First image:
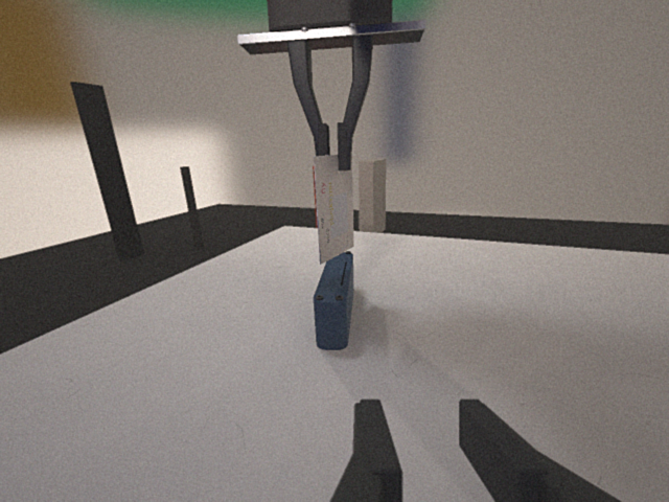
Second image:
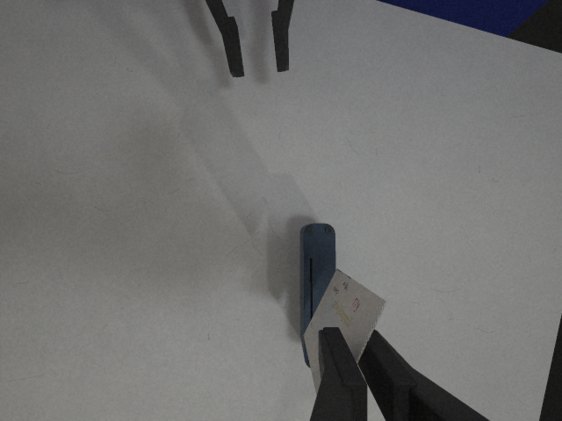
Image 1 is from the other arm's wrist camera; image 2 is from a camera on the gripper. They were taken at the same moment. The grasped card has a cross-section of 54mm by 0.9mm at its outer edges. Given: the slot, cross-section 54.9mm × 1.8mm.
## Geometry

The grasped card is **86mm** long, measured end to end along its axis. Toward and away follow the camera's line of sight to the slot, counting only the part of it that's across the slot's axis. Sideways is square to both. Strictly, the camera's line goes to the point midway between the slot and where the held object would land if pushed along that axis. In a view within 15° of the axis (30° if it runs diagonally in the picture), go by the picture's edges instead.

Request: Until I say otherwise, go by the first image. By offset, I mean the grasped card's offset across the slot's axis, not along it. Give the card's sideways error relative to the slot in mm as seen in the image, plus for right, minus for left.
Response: -4.7 mm
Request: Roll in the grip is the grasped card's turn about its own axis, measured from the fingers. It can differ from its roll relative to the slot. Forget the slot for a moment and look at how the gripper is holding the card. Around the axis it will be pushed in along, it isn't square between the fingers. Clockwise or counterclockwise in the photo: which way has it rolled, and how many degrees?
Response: clockwise, 28 degrees
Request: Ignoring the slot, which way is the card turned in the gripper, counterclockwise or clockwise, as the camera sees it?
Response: It's turned clockwise in the gripper.
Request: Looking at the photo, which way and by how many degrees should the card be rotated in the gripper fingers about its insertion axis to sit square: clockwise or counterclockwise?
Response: counterclockwise, 28°
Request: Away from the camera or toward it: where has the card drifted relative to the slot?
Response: Away from it
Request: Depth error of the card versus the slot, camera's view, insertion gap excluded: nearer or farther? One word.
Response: farther
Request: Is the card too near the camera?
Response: No
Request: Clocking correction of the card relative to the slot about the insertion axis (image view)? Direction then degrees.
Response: CCW 28 deg
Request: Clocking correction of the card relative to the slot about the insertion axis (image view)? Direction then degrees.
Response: CCW 28 deg
